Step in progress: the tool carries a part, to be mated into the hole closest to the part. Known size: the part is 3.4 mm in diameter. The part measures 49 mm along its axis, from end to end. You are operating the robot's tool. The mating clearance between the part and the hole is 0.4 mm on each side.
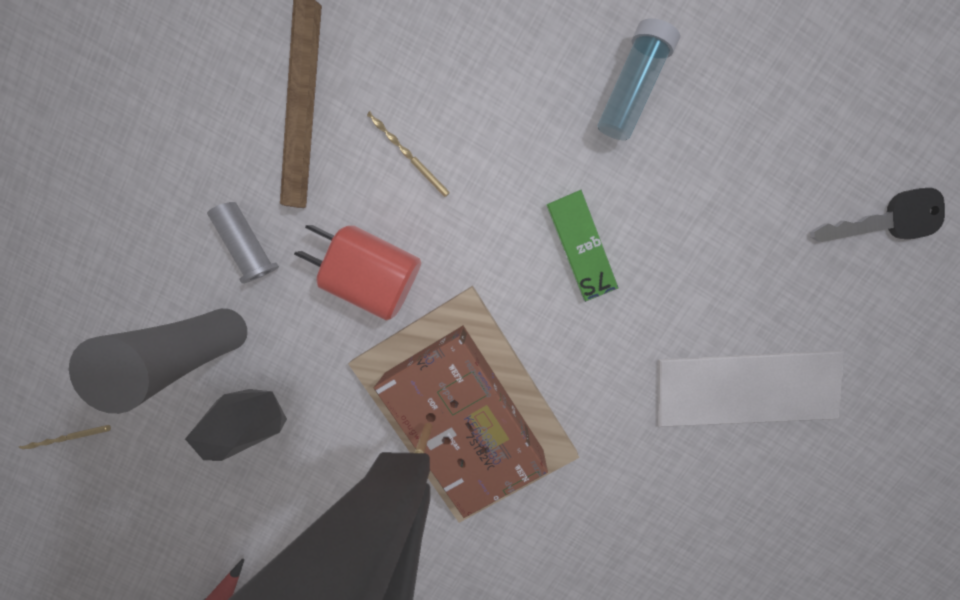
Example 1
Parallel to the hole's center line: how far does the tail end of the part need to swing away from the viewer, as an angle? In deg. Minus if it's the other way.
0
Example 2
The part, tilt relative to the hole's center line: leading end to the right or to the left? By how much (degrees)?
0 degrees
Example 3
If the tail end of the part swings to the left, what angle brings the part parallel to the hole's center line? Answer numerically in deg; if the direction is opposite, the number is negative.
0
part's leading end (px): [428, 426]
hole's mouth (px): [430, 417]
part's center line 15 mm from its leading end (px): [422, 444]
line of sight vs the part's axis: 28 degrees
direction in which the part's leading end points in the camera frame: [0.03, -0.17, 0.98]
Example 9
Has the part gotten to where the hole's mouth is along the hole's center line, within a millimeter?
no
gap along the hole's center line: 7.6 mm
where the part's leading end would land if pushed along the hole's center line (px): [431, 417]
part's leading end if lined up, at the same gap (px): [427, 425]
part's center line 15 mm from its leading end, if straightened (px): [422, 444]
